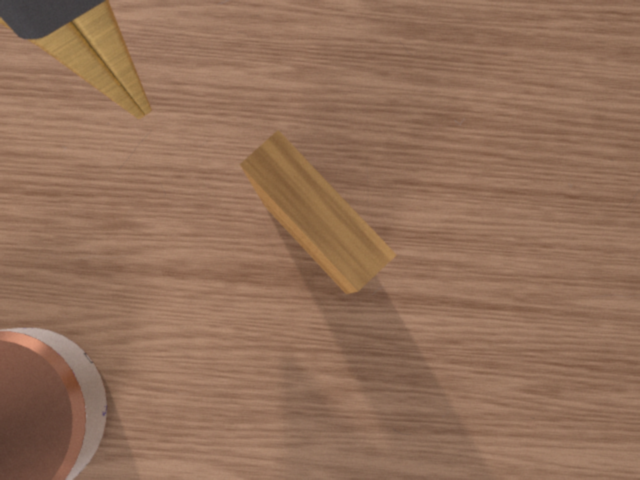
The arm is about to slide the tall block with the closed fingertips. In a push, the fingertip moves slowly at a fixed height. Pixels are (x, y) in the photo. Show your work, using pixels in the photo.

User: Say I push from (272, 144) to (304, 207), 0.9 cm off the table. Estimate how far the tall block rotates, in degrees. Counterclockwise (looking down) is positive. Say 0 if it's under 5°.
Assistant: Center of mass: (317, 226)
The line of the push goes through the center of mass.
That leaves almost no lever to turn it.
Answer: 0
